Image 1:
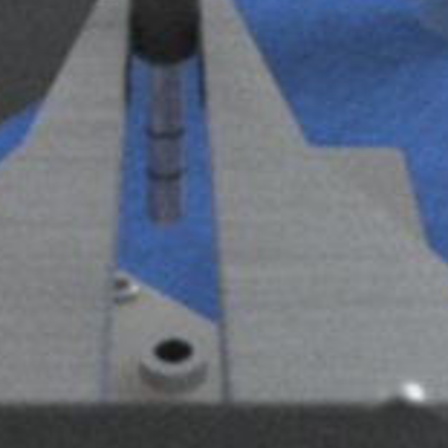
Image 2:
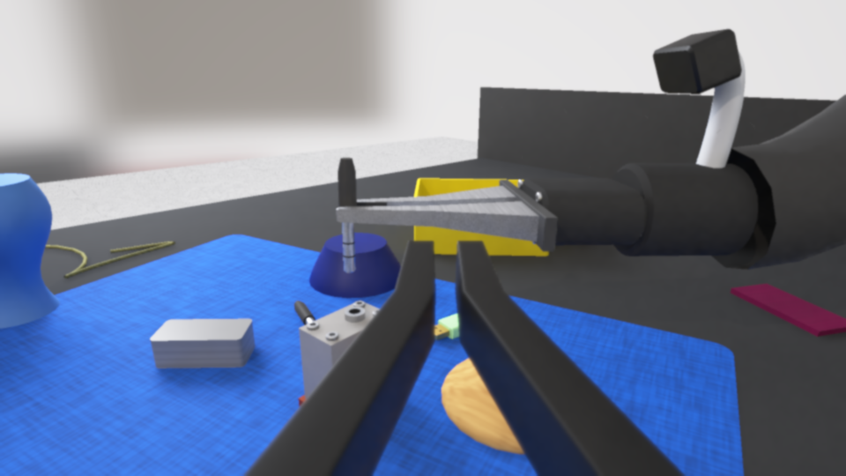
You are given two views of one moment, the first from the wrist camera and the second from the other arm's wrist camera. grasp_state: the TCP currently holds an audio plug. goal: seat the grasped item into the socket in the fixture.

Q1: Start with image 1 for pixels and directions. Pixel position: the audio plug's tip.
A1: (164, 218)
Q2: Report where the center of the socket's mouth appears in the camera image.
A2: (173, 351)
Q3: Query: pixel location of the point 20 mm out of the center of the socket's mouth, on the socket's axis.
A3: (170, 251)
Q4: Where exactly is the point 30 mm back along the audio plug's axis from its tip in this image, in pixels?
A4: (164, 51)
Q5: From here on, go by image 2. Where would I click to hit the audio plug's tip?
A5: (349, 271)
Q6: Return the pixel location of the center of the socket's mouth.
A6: (354, 311)
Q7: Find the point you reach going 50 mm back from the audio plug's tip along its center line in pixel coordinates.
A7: (347, 181)
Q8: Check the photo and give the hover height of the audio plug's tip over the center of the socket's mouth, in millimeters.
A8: 25.1 mm
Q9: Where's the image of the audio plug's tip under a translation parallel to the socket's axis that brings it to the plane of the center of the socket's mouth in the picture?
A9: (351, 312)
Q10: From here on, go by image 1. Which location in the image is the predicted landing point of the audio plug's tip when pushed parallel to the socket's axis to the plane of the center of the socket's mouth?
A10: (168, 344)
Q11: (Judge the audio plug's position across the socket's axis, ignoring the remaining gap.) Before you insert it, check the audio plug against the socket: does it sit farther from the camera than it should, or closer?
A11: Farther
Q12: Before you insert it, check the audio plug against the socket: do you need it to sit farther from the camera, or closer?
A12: Closer
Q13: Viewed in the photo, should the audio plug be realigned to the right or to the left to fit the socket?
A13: Right
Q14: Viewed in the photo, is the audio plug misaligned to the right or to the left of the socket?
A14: Left
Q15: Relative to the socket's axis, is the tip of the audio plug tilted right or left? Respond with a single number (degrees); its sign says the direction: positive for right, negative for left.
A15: -1
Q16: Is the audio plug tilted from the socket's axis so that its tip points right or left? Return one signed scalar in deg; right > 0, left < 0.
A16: -1
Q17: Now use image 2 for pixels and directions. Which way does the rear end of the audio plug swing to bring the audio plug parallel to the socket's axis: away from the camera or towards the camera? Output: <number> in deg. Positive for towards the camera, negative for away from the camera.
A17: 1
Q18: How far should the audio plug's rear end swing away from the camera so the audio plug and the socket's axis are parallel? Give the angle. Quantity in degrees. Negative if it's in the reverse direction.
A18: -1
